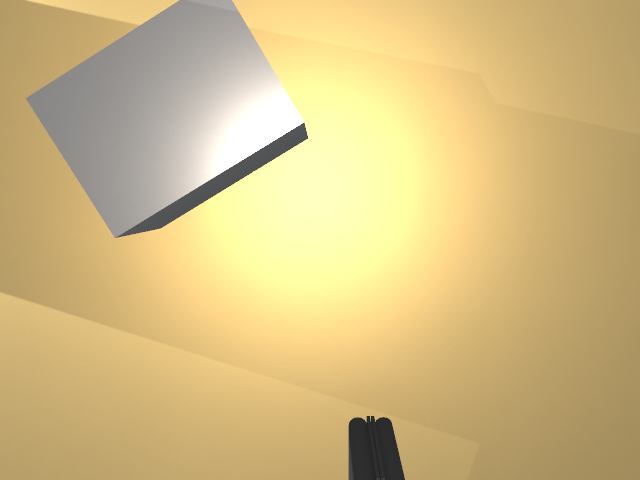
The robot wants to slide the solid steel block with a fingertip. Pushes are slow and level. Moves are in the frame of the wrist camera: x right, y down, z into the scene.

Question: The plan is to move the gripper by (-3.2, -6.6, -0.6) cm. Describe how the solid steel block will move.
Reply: It slides, and turns counterclockwise by about 20° (seen from above).

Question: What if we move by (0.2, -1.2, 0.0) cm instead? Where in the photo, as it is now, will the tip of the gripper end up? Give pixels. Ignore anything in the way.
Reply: (377, 393)

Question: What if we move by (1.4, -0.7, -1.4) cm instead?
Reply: (451, 444)
